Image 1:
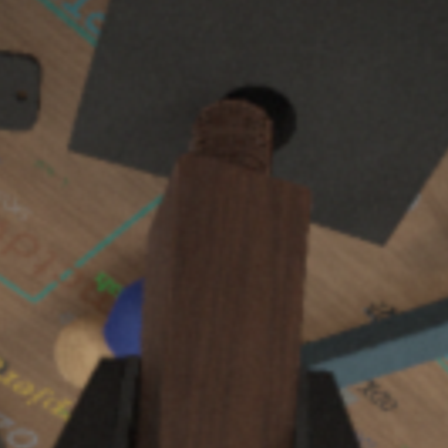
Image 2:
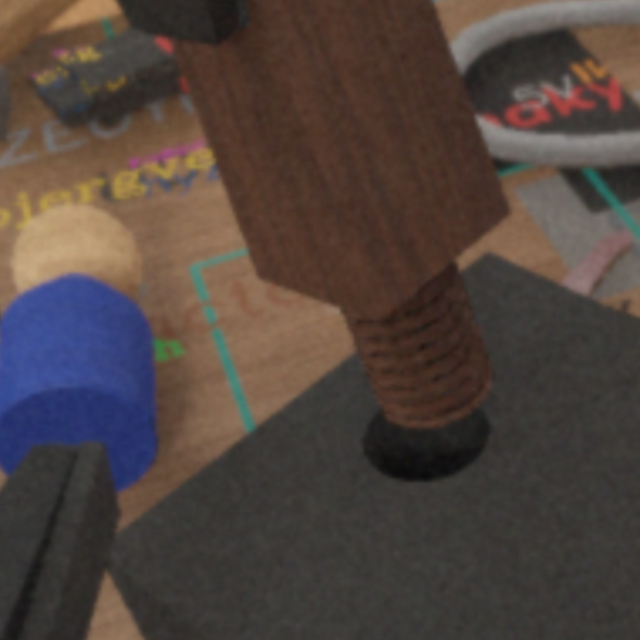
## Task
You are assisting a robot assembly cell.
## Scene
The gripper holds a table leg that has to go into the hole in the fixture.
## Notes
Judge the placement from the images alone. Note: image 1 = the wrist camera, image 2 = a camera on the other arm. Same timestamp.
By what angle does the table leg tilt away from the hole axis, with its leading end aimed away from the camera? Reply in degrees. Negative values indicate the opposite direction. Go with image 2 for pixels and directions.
-5.8
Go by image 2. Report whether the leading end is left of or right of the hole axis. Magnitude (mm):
3 mm right
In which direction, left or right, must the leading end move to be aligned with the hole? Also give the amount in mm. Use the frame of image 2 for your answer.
3 mm left
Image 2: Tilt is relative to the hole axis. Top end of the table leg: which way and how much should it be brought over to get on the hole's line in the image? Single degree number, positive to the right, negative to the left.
7.9°
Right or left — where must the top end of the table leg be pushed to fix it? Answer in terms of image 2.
It must be pushed to the right.
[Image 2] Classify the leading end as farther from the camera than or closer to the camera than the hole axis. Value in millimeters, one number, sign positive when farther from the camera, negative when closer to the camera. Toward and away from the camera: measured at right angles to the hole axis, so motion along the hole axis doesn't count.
3
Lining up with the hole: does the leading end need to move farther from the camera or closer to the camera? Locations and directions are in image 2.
Closer
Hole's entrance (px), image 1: (254,121)
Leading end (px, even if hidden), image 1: (232,128)
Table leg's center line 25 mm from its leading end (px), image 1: (225,220)
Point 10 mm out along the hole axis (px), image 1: (253,146)
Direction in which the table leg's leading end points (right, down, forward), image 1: [0.03, -0.87, 0.50]
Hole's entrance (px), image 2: (426,435)
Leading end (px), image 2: (437,392)
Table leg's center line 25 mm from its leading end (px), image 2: (378,231)
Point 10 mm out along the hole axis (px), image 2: (414,379)
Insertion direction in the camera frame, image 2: [0.10, 0.67, 0.74]
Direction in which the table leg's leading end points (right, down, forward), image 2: [0.25, 0.70, 0.67]
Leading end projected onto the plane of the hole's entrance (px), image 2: (442,414)
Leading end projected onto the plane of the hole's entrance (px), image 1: (233,118)
